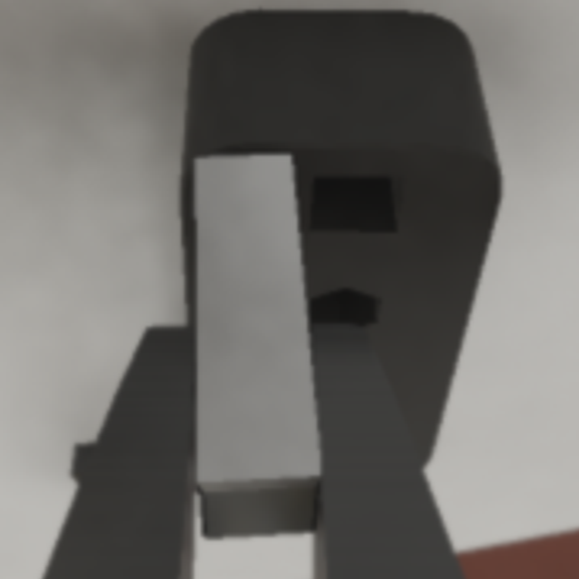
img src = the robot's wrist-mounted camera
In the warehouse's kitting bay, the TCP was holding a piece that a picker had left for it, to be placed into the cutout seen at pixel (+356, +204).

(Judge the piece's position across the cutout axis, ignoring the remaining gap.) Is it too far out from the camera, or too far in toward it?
Too far in toward the camera, 6.9 mm.
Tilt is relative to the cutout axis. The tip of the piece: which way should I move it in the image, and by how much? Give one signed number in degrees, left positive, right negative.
-3°
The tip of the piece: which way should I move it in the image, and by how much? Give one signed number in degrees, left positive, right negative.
-3°
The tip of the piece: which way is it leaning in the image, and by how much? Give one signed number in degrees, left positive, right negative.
3°
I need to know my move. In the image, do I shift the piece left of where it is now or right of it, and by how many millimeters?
Right of it, 12.8 mm
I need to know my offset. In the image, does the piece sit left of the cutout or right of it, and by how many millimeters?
Left of it, 12.8 mm
